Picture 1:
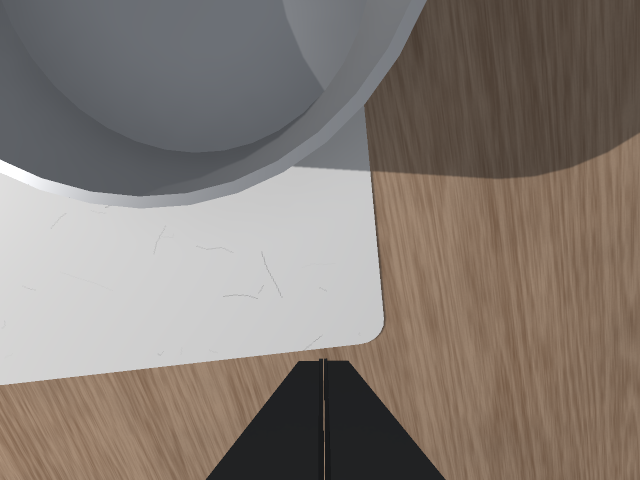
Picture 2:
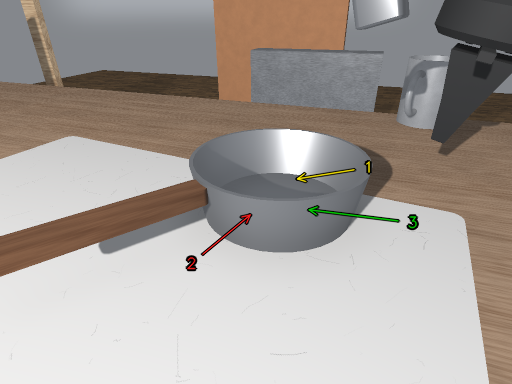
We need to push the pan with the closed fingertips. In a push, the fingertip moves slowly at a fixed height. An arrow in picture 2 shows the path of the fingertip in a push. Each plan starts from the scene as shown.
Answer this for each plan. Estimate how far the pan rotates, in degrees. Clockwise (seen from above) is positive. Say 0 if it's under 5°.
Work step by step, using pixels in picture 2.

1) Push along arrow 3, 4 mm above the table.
Center of mass: [270, 192]
Path: [398, 220] to [309, 209]
The line of the push goes through the center of mass.
That leaves almost no lever to turn it.
Answer: 0

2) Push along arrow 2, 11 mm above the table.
Center of mass: [270, 192]
Path: [202, 254] to [250, 215]
Looking along the push, its line passes 1 mm left of the center of mass.
That leaves almost no lever to turn it.
Answer: 0
